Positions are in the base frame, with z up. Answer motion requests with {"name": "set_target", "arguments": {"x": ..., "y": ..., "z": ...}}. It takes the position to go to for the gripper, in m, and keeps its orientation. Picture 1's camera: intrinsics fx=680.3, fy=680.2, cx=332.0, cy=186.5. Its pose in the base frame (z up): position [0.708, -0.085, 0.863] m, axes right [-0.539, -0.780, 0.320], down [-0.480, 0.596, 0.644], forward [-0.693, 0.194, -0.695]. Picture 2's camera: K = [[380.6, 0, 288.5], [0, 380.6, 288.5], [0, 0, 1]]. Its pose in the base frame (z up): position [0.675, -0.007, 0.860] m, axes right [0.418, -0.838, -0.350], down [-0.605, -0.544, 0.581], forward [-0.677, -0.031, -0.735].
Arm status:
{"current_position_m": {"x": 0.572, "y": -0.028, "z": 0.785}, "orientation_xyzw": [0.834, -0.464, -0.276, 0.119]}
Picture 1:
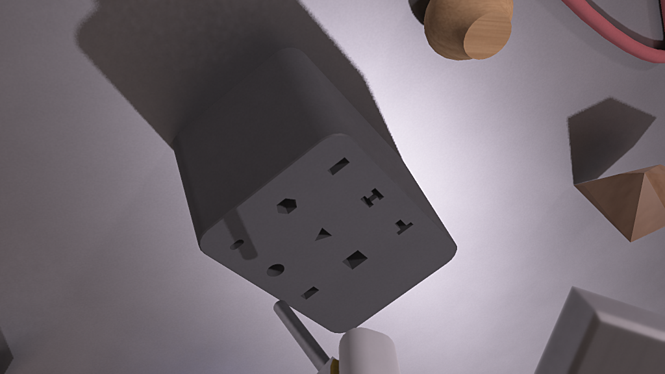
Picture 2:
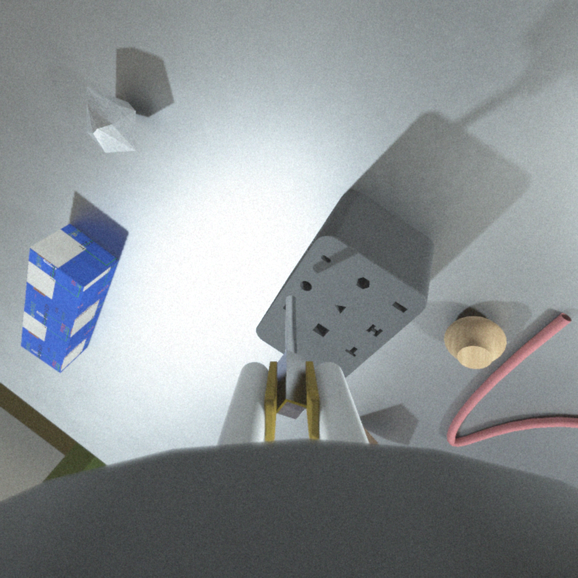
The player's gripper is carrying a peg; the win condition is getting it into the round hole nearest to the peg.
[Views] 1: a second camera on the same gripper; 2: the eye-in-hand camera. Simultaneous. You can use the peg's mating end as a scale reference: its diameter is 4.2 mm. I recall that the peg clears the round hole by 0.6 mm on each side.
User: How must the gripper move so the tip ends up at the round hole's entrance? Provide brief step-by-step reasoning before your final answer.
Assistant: Now at {"x": 0.572, "y": -0.028, "z": 0.785}
Move by {"x": 0.001, "y": -0.003, "z": -0.012}
x: 0.572 + 0.001 = 0.573
y: -0.028 - 0.003 = -0.031
z: 0.785 - 0.012 = 0.773
Final answer: {"name": "set_target", "arguments": {"x": 0.573, "y": -0.031, "z": 0.773}}

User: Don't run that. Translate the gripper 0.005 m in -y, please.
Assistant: {"name": "set_target", "arguments": {"x": 0.572, "y": -0.033, "z": 0.785}}
